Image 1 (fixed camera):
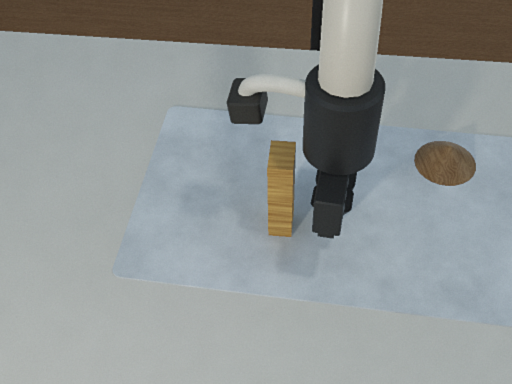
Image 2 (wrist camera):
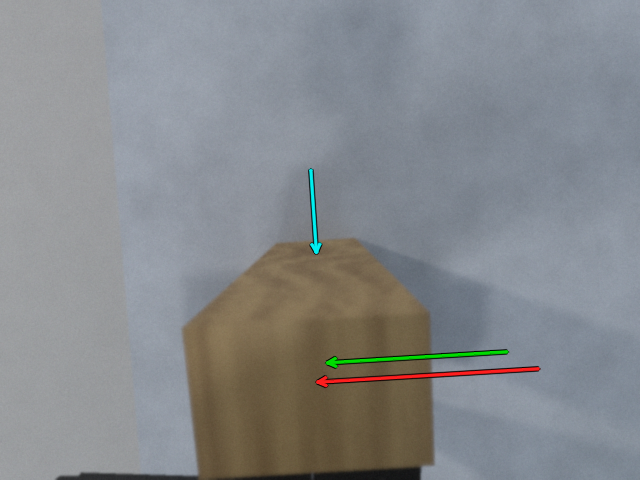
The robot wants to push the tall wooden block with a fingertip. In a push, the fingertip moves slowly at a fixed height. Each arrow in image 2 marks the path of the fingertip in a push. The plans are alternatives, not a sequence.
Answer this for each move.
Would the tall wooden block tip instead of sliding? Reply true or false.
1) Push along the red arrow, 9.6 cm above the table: true
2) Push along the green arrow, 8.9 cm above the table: true
